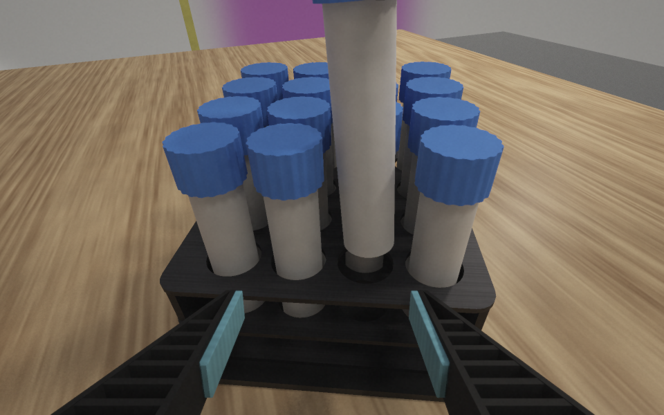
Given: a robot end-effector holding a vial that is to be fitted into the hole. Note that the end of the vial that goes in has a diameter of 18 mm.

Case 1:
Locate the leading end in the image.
(368, 242)
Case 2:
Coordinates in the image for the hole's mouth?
(365, 262)
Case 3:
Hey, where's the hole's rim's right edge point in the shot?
(393, 263)
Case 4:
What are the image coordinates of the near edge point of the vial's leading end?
(368, 258)
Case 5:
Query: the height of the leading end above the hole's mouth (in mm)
9.5
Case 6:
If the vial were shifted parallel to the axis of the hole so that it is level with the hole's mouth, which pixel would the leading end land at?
(367, 261)
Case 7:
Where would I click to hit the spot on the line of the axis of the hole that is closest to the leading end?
(366, 243)
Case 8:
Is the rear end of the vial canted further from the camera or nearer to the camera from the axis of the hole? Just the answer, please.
Further
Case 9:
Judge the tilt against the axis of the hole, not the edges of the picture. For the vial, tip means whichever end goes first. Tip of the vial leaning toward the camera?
Yes
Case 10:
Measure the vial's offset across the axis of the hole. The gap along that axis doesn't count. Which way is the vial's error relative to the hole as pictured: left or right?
Right
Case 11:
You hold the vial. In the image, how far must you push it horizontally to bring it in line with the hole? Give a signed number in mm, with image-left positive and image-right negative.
+1.0 mm
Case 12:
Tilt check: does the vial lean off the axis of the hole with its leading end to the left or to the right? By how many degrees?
4° right
